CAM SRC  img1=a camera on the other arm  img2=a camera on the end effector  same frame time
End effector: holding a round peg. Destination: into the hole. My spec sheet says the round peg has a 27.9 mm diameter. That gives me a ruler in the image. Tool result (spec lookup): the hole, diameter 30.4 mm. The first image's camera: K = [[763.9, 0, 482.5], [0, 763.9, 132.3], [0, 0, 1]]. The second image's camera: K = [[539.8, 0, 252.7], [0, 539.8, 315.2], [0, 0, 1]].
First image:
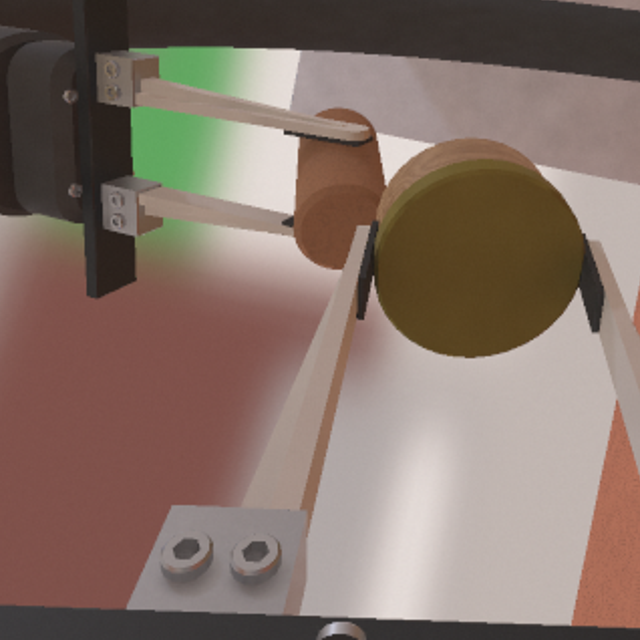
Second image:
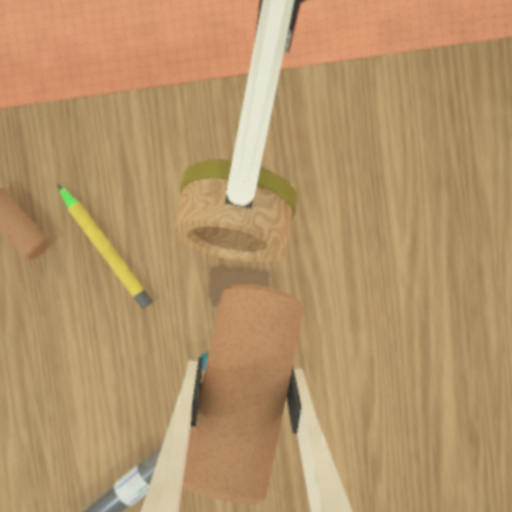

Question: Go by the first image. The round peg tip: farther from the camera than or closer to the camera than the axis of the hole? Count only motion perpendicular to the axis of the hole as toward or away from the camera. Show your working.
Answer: The first image: tip at (343, 231), hole at (466, 221)
The second image: tip at (264, 296), hole at (229, 243)
Let g be the gap along the axis, d the offset away from the first image's camera, and s the offset to the right in the first image
s ≈ -32.4 mm
In the first image it looks 8.7 mm out along the axis: 0.47 g - 0.87 d - 0.16 s = 8.7
In the second image it looks 15.1 mm out along the axis: 0.95 g + 0.05 d + 0.3 s = 15.1
Solving: g = 25.6 mm, d = 9.8 mm
Answer: farther
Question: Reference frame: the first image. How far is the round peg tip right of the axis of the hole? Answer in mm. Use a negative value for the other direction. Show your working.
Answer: Tip at (343, 231), hole at (466, 221)
Gap along the axis ≈ 25.4 mm
Pushed straight in, it lands at (344, 277)
Its miss has a component of 129.3 px left
Scale that way ≈ 3.99 px/mm
Offset = 129.3 / 3.99 = 32.4 mm
Answer: -32.4
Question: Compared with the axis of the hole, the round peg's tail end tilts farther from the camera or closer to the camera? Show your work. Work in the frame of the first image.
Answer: Tip at (343, 231)
50 mm back along its center line: (339, 160)
If it were straight, that would be at (343, 164)
The difference has a component of 5.0 px closer to the camera
At about 2.71 px/mm, that's 5.0 / 2.71 = 1.8 mm
Its tail end leans asin(1.8 / 50) = 2° that way, so its tip points farther from the camera
Answer: closer
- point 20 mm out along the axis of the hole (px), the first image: (455, 189)
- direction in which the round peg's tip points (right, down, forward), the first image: [0.19, 0.37, -0.91]
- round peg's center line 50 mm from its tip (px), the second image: (232, 444)
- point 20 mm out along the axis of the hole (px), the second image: (220, 290)
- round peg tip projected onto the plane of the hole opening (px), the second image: (277, 225)
